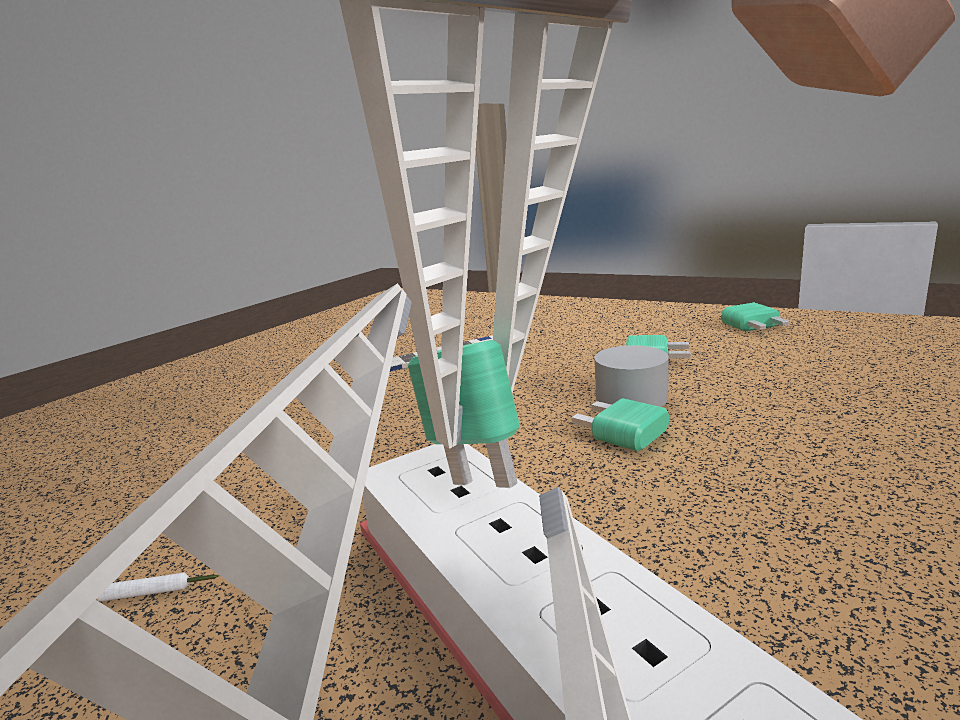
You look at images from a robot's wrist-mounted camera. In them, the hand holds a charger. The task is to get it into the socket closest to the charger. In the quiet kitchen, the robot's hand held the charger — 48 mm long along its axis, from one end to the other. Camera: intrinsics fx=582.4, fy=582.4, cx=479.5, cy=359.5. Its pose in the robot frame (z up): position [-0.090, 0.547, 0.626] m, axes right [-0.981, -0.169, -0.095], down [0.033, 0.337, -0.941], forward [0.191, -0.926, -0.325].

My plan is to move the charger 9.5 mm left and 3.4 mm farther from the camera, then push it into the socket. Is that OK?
Not yet. That move goes the wrong way. Swing the charger's rear end 8.2° right and 14.9° closer to the camera, pivoting on its tip. Turn it 15.7° clockwise, as seen from its rear end. Shift the charger 9.5 mm right and 3.4 mm farther from the camera. Then guide it straight in.
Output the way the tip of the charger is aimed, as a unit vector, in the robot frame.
[-0.19, 0.22, -0.96]
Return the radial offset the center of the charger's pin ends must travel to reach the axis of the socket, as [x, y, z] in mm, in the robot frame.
[-8.7, -5.2, 0.0]
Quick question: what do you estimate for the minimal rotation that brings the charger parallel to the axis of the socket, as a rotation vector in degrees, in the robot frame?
[-13, -11, 0]
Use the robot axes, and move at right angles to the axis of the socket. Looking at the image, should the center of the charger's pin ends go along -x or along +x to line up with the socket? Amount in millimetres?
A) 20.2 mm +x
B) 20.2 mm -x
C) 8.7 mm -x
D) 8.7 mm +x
C
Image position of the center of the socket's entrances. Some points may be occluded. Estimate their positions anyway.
(516, 539)
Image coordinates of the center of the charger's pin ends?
(484, 485)
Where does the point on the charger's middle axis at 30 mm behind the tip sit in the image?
(463, 401)
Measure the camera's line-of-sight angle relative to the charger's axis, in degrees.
74.2°
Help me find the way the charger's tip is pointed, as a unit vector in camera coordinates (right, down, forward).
[0.24, 0.97, 0.07]
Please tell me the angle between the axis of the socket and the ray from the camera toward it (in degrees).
53.7°
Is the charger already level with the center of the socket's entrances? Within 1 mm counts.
No
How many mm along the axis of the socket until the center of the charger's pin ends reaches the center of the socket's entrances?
25.9 mm
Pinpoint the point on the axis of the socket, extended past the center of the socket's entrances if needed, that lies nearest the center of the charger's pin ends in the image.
(511, 477)
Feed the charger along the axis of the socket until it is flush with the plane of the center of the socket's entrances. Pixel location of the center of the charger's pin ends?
(491, 547)
